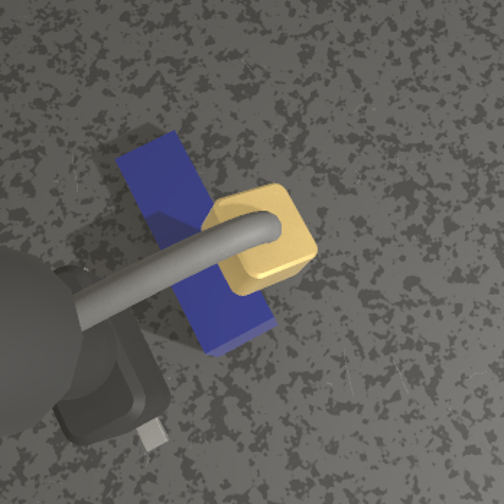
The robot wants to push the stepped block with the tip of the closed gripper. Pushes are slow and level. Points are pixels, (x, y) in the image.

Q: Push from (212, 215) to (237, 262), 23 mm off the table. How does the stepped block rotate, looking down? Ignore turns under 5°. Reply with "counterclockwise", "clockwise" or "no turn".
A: clockwise
